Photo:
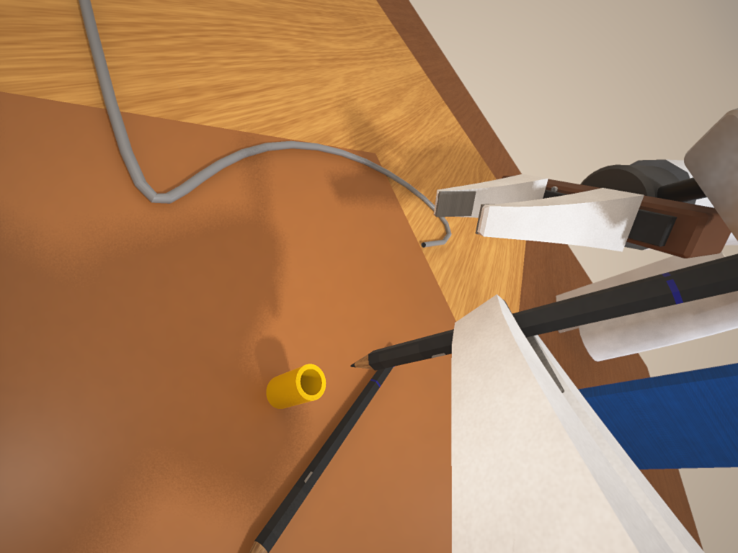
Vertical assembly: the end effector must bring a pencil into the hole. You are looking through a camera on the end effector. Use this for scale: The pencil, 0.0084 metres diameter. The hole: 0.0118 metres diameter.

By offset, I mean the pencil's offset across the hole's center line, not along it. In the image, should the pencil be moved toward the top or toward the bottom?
Bottom
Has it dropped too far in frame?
No
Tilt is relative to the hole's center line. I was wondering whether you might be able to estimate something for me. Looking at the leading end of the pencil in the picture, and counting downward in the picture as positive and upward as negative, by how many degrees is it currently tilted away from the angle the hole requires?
-4°
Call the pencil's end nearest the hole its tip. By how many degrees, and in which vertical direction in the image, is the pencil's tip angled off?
4° up
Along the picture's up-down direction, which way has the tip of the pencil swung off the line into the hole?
Upward
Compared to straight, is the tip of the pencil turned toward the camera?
Yes
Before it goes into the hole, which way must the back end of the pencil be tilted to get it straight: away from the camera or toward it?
The back end must be tilted 5° toward the camera.
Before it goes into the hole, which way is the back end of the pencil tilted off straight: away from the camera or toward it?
The back end is tilted 5° away from the camera.
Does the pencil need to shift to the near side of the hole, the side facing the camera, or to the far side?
near
